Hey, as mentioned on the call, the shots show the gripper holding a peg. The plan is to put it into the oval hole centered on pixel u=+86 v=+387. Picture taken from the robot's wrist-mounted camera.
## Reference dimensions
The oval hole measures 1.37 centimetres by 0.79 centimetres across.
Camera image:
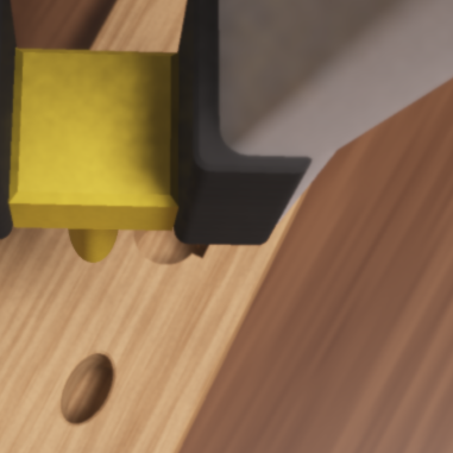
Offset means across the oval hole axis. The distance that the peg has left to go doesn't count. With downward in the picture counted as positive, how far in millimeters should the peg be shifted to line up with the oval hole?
+16.4 mm
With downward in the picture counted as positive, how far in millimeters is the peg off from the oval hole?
-16.4 mm
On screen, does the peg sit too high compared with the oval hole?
Yes
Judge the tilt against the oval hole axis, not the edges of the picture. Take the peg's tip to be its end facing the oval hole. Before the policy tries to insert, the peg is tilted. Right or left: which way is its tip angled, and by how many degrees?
Left, 5 degrees
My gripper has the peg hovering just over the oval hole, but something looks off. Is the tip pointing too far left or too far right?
Too far left.
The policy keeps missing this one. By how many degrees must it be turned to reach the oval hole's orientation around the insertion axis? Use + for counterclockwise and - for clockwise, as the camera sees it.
-26°
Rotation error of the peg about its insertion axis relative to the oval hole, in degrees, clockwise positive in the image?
-26
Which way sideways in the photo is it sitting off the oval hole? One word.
right
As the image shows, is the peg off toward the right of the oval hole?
Yes
